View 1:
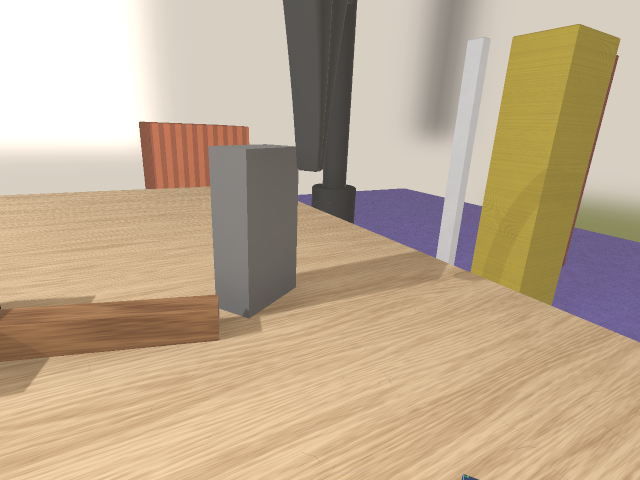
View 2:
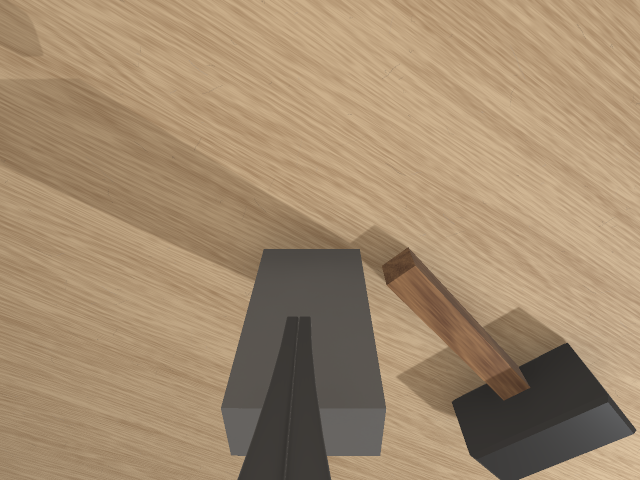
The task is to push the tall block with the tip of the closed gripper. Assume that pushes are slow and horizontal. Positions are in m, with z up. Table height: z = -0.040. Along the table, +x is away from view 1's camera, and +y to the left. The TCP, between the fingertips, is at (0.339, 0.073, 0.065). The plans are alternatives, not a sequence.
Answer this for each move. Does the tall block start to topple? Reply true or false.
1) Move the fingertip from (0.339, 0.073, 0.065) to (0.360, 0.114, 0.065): true
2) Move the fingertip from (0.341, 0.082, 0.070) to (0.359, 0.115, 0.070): true
